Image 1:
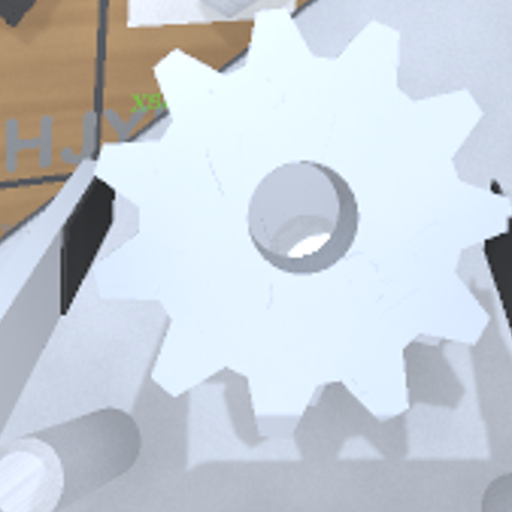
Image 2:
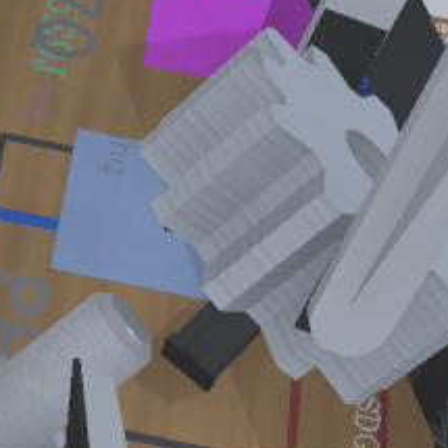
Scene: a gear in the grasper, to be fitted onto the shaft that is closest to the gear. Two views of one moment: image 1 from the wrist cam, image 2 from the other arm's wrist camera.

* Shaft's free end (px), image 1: (307, 254)
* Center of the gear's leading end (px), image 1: (291, 208)
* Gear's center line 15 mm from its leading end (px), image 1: (298, 213)
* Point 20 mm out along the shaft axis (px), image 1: (293, 248)
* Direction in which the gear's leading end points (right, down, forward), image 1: [-0.07, 0.13, 0.99]
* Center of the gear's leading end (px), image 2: (265, 256)
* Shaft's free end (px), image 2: (132, 319)
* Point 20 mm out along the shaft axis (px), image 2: (230, 242)
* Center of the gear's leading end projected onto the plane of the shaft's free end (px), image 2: (154, 341)
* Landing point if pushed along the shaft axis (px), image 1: (307, 220)
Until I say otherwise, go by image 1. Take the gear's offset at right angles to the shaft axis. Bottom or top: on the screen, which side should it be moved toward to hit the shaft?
bottom
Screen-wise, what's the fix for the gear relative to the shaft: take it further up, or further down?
Take it further down on the screen.
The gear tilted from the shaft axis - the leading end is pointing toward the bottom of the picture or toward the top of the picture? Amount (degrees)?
7.9 degrees up
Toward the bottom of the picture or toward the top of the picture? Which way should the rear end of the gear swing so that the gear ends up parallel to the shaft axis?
Up
